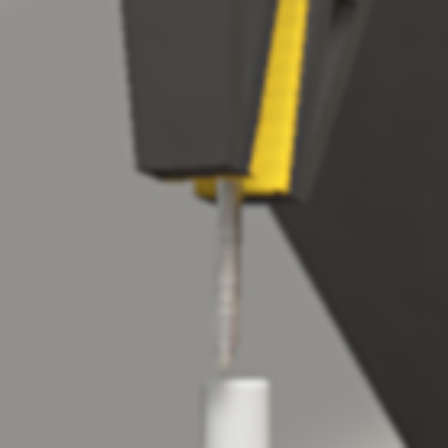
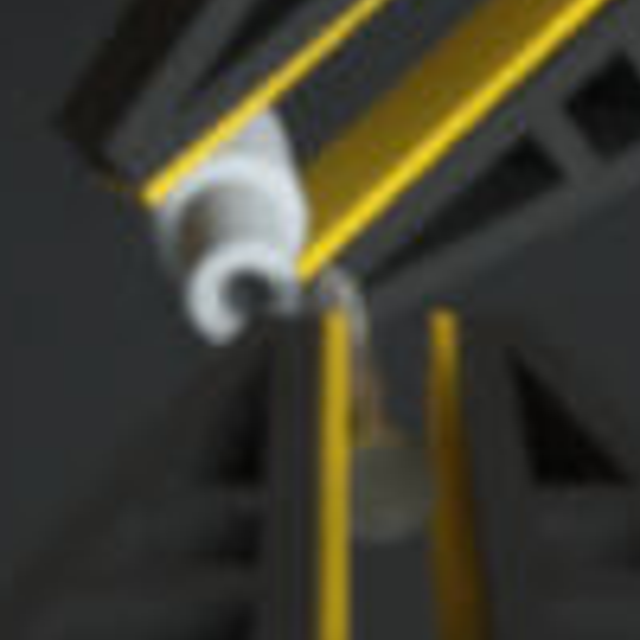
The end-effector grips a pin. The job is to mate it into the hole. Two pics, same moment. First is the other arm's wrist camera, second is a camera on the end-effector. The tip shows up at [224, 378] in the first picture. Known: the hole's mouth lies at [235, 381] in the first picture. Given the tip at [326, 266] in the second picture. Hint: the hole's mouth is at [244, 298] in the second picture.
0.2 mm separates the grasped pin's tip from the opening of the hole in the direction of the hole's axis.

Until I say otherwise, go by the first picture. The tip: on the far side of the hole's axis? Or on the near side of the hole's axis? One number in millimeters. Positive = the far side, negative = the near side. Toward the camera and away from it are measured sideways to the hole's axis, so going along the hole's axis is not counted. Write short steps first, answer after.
The first picture: tip at [224, 378], hole at [235, 381]
The second picture: tip at [326, 266], hole at [244, 298]
Let g be the gap along the axis, d the offset away from the first picture's camera, and s the offset to the right in the first picture
s ≈ -1.2 mm
In the first picture it looks 0.3 mm out along the axis: 1.0 g - 0.02 d = 0.3
In the second picture it looks 5.4 mm across the axis (right is positive): -0.92 d - 0.39 s = 5.4
Solving: g = 0.2 mm, d = -5.4 mm
So: -5.4

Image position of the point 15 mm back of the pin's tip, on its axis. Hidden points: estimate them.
[228, 235]

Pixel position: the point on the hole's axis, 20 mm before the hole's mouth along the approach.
[235, 197]

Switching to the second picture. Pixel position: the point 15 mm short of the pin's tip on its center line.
[353, 371]

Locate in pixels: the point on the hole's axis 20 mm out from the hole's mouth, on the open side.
[278, 455]

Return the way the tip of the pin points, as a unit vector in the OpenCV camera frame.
[-0.11, -0.27, 0.96]

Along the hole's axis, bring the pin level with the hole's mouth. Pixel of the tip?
[326, 265]

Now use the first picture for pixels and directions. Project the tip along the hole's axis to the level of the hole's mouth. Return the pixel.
[224, 380]
